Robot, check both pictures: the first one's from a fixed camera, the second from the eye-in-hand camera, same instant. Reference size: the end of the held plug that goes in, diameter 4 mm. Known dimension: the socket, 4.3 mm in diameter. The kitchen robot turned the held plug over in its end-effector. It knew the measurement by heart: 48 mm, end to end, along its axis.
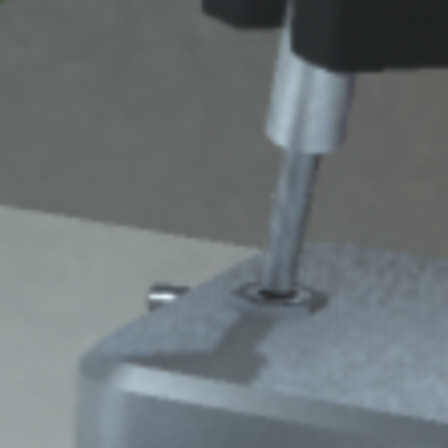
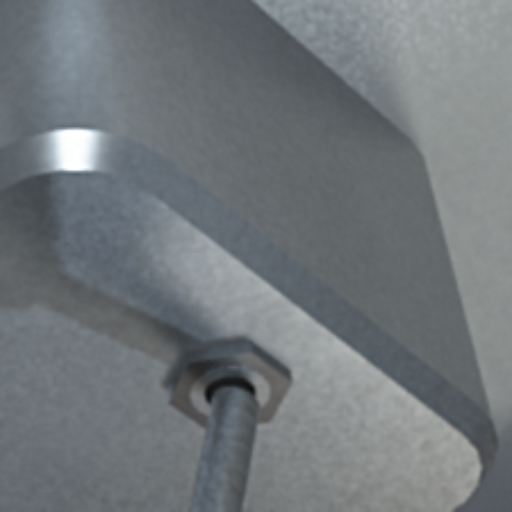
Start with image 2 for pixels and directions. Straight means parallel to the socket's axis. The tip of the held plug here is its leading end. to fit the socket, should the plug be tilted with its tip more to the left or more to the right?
left

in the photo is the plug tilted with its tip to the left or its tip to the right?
right

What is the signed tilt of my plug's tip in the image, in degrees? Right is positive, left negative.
15°
